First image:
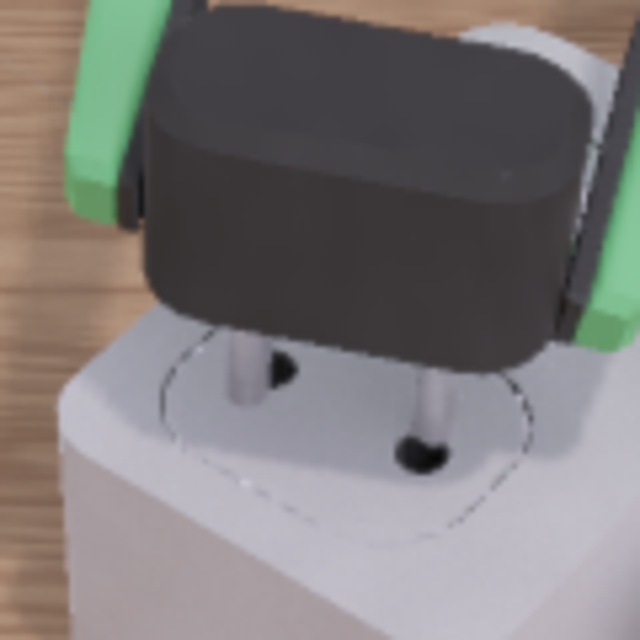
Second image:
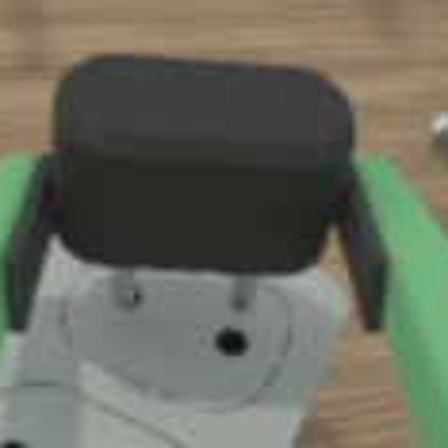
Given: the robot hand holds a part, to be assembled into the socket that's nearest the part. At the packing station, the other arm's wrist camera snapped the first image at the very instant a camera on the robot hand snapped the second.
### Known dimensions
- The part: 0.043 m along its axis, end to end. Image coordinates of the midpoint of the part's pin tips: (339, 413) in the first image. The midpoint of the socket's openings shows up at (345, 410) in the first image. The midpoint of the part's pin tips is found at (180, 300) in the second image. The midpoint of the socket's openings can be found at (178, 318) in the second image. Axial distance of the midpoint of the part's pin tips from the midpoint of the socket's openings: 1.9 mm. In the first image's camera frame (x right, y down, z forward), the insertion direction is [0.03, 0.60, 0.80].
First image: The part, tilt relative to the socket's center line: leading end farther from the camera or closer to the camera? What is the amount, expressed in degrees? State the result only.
farther, 1°
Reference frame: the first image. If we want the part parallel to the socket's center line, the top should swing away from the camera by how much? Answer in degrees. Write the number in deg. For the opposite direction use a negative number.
1
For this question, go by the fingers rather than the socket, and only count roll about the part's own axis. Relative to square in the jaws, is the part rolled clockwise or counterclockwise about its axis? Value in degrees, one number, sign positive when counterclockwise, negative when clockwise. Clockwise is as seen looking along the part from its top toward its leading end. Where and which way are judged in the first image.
0
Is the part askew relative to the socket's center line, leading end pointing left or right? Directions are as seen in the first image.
left
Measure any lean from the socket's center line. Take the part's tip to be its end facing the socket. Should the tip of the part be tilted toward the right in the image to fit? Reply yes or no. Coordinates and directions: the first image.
yes
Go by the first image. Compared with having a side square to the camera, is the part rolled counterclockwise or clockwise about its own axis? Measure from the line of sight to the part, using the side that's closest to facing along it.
clockwise
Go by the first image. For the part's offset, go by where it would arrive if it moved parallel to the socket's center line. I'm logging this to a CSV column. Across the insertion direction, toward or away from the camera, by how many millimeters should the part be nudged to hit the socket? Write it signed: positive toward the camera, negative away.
-2
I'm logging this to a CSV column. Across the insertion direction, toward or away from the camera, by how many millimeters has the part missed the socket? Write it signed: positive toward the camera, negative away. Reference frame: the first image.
2
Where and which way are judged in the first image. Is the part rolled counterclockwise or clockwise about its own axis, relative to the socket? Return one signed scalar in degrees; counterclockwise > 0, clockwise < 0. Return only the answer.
25
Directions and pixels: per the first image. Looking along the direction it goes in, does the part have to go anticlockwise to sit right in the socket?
No
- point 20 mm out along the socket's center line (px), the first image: (352, 265)
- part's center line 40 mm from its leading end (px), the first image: (368, 109)
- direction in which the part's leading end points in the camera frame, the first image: [0.00, 0.58, 0.82]
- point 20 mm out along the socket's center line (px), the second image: (193, 239)
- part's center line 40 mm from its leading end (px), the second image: (205, 114)
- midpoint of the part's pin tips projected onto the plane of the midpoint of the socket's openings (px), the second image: (179, 307)
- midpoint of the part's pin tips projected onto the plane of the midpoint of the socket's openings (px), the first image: (338, 425)
